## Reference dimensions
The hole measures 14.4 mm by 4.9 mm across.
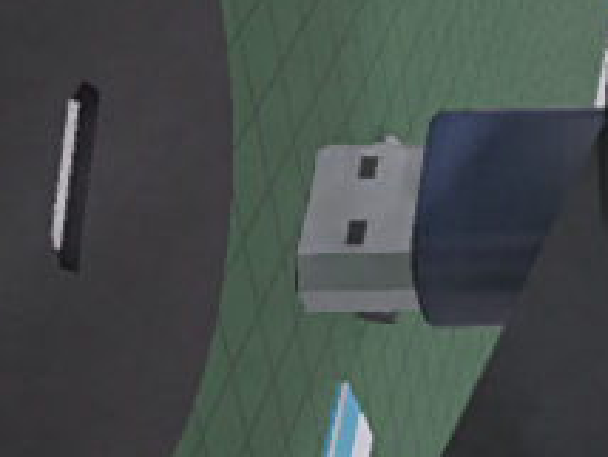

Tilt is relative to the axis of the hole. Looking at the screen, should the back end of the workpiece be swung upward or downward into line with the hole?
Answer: downward
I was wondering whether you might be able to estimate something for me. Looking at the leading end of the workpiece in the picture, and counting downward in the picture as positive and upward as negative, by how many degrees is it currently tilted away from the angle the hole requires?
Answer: +3°
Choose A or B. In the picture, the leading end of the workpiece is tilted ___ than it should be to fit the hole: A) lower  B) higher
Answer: A
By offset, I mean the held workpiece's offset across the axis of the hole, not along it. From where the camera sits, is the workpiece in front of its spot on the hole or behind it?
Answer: behind
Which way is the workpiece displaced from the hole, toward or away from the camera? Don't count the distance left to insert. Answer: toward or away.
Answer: away
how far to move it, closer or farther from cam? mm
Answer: closer, 1.0 mm
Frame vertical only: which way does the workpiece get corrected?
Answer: Toward the top
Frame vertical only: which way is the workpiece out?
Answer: Toward the bottom
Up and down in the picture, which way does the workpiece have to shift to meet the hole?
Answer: Up
